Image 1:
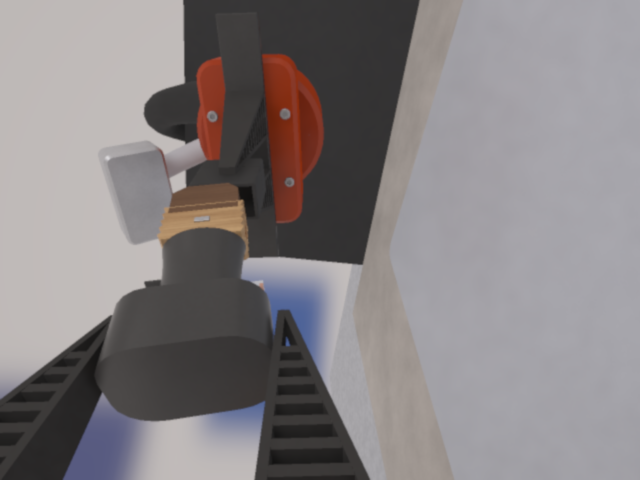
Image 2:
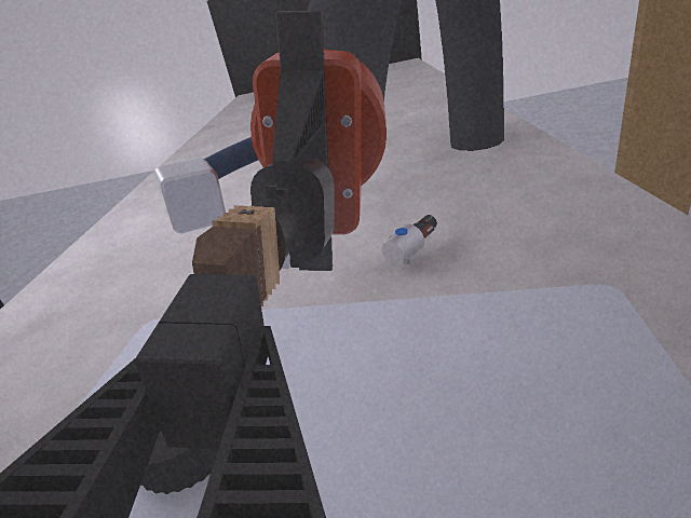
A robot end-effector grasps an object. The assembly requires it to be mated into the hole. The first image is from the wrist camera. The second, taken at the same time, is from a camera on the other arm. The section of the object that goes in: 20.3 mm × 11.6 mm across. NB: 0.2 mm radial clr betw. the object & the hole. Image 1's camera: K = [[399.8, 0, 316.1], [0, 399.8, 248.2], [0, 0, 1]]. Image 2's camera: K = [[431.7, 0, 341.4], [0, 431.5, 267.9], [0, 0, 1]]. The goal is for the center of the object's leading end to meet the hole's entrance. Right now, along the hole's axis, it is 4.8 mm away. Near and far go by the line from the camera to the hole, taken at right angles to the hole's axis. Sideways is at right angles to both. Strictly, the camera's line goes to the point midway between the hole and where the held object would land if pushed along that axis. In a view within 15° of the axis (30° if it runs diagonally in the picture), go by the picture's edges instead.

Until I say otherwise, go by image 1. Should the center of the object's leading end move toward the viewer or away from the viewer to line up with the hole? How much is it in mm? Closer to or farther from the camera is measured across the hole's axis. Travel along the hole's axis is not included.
away, 2.8 mm

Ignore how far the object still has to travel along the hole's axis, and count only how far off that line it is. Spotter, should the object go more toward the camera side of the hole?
No

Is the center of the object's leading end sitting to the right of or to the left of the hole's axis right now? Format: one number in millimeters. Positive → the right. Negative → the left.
-5.6

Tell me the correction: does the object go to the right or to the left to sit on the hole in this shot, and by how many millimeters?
To the right, 5.6 millimeters

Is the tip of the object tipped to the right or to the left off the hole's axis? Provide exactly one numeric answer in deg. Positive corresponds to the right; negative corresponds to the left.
-11

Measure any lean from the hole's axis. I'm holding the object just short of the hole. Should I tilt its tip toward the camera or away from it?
Away from the camera.

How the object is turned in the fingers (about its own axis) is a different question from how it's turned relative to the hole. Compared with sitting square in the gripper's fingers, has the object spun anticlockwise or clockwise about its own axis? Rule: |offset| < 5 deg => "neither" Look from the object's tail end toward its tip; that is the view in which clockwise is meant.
neither

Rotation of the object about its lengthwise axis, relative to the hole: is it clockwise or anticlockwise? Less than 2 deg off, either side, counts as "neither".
neither

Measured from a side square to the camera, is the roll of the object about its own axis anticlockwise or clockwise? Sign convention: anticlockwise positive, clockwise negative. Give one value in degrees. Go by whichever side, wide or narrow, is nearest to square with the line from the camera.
15
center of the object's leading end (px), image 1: x=209, y=194
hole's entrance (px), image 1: x=224, y=202
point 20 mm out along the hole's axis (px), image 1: x=212, y=230
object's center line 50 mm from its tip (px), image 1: x=199, y=302
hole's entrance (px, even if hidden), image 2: x=231, y=316
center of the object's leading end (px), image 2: x=212, y=291
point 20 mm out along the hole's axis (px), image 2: x=252, y=267
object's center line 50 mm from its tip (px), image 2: x=282, y=221
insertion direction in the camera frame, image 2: [-0.06, 0.55, -0.83]
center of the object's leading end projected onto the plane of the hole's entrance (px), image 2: x=205, y=304
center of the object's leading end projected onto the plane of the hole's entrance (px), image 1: x=212, y=189
